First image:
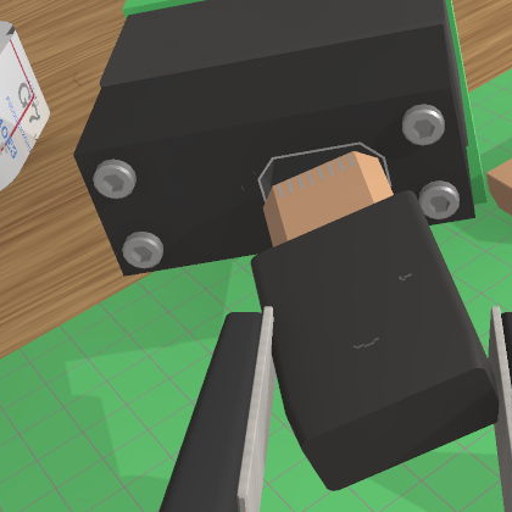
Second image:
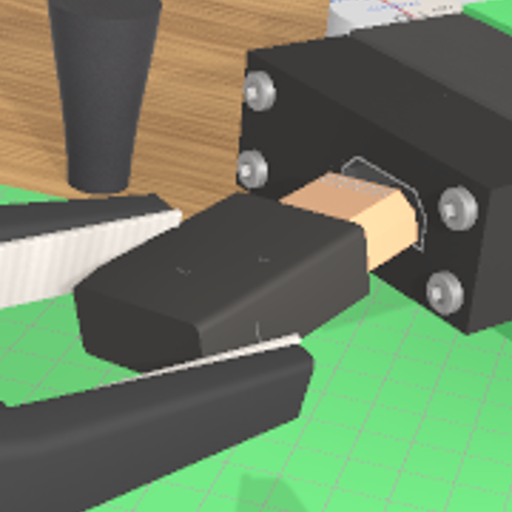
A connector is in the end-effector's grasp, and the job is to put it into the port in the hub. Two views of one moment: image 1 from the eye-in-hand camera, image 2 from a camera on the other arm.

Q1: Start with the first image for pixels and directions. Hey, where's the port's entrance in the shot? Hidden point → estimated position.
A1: (322, 173)
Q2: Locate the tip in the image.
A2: (321, 185)
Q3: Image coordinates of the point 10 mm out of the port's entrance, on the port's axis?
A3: (320, 207)
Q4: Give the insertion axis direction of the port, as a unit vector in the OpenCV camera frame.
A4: [-0.01, -0.55, 0.83]
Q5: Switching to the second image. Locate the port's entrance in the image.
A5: (382, 198)
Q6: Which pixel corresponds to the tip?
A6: (366, 203)
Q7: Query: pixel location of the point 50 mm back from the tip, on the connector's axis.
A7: (154, 330)
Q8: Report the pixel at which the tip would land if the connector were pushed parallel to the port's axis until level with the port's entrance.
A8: (382, 199)
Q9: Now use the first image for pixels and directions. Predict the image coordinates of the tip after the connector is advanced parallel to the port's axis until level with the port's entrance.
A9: (322, 174)
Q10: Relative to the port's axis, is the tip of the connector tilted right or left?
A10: Left
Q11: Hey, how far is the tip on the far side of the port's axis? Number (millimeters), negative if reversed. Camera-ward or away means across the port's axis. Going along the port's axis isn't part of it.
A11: 0
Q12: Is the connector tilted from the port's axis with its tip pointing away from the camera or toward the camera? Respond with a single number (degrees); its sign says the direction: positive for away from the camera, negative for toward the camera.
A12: -2.4
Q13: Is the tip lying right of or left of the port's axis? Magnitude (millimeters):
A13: 0 mm
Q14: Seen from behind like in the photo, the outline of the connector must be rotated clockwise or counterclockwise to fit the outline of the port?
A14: clockwise
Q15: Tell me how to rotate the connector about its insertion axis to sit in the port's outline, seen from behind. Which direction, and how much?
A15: Clockwise, 8.3 degrees
